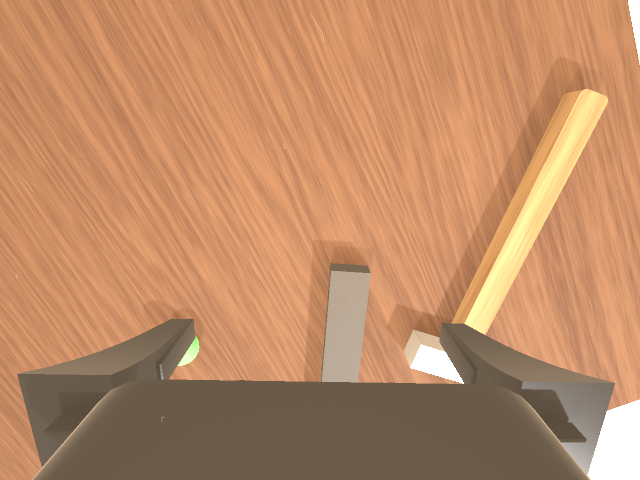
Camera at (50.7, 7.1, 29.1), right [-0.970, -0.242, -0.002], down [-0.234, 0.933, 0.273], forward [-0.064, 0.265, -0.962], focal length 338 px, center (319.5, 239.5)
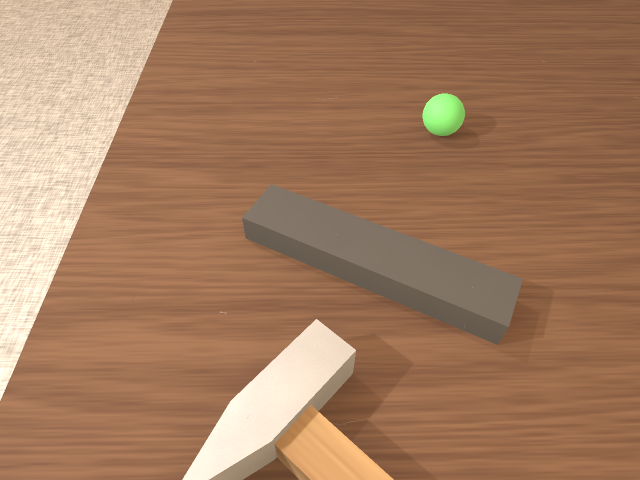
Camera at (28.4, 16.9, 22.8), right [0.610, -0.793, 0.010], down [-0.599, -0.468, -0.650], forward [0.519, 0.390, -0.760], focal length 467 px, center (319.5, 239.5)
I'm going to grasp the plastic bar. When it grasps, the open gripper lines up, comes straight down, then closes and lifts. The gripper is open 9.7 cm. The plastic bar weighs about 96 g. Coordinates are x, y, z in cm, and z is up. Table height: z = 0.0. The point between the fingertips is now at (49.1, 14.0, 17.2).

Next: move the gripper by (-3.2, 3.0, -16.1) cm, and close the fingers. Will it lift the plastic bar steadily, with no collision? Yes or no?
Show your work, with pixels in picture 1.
Open fingertips: (291, 270) and (401, 271)
Their height above the table: 1.1 cm
Way in: clear.
The fingers overlap it by 0.9 cm from their tips.
Width at the pads: 3.3 cm
Once gripped, the pads press on it head-on.
Weight: about 96 g
Center of mass: (342, 347), 7.9 cm horizontally from the middle of where it's gripped
The pads can hold that.
Answer: Yes

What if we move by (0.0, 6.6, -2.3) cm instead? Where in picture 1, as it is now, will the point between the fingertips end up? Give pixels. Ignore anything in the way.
(287, 416)

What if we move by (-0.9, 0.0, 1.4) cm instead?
(342, 356)

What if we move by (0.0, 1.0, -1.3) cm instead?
(312, 335)
